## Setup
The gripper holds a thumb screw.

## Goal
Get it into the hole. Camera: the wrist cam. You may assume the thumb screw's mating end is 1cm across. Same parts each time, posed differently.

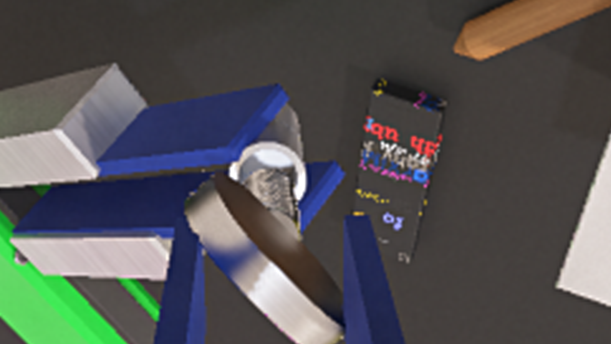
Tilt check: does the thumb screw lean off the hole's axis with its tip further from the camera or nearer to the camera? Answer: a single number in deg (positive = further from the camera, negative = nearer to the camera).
0
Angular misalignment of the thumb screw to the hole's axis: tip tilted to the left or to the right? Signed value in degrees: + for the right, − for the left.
0
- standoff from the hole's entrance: 10.0 mm

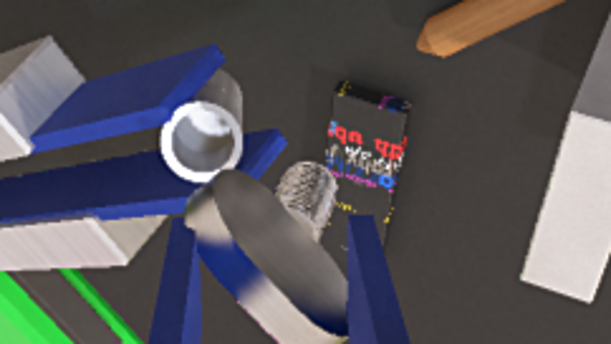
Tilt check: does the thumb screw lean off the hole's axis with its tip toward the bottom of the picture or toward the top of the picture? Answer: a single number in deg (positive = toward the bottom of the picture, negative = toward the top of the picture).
-5
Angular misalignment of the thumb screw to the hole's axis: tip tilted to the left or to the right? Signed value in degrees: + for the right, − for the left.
13
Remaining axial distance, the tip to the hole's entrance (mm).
Unclear when looking along the axis: about 0 to 11 mm. A look from the side would settle it.

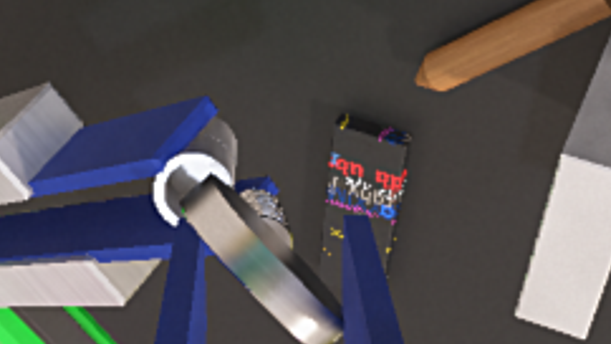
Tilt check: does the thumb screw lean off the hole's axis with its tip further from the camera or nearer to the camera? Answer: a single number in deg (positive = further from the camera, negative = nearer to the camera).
4
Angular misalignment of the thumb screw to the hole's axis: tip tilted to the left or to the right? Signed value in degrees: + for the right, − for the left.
-2
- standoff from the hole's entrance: 2.9 mm

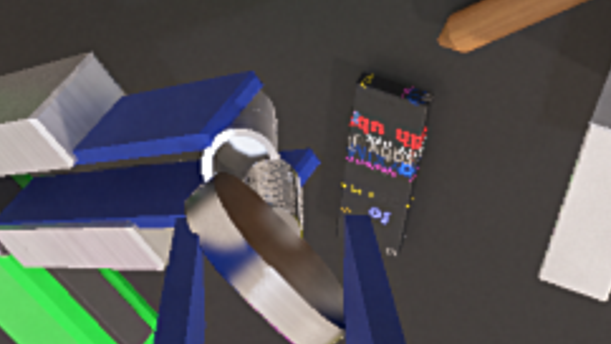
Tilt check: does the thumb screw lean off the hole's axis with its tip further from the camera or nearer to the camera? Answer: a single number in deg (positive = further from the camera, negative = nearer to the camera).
-3
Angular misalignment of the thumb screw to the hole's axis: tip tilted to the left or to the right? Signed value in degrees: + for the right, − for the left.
1
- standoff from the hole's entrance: 10.5 mm

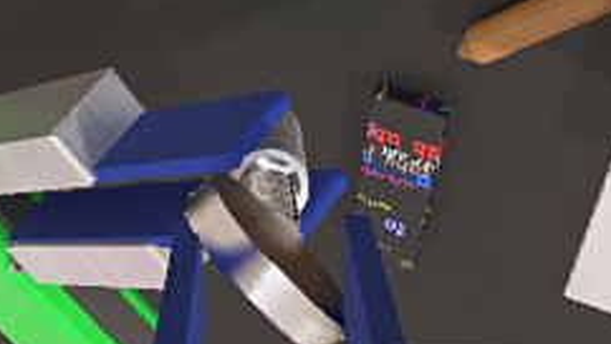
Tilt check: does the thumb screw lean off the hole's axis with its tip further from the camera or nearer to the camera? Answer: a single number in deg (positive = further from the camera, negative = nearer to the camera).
0
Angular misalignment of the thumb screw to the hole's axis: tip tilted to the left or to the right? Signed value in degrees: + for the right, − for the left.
0
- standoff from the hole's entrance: 3.1 mm

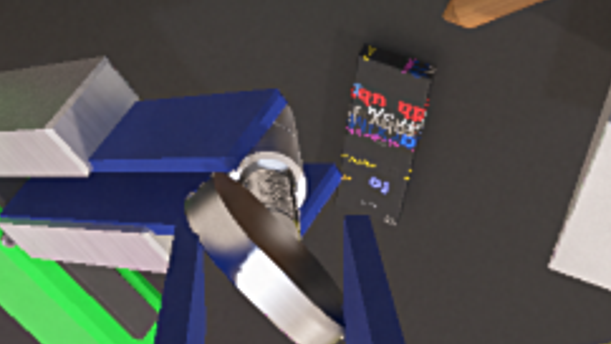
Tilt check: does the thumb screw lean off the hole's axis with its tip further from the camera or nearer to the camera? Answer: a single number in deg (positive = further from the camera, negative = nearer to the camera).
4
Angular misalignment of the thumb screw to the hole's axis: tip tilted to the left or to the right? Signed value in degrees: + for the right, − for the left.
1
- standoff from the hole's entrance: 6.4 mm

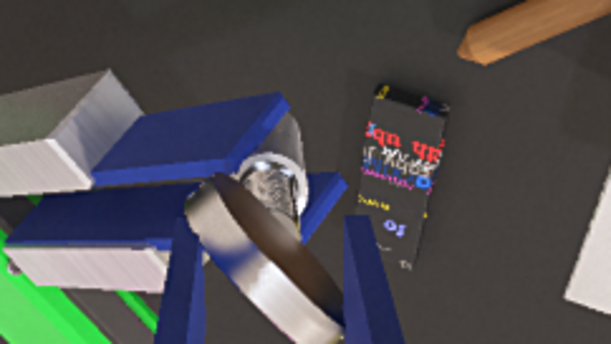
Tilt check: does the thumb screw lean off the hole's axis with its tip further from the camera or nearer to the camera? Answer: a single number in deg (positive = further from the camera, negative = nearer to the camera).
0
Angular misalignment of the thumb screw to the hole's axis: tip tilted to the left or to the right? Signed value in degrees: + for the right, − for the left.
0
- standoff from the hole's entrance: 1.7 mm

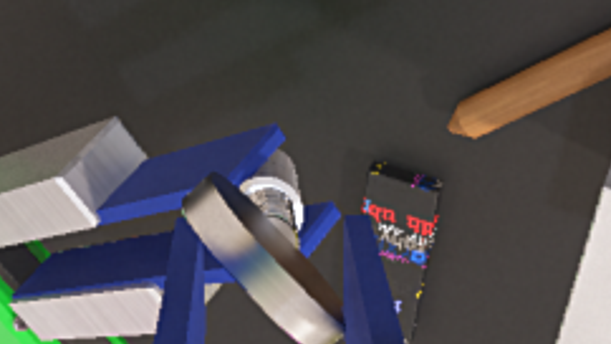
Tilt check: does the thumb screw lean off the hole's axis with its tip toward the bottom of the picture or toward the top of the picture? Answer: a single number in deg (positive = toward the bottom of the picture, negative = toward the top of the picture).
0
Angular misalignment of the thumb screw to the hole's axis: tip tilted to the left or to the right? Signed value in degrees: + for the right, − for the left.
1
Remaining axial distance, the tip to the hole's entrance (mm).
Unclear when looking along the axis: about 0 to 20 mm. A look from the side would settle it.
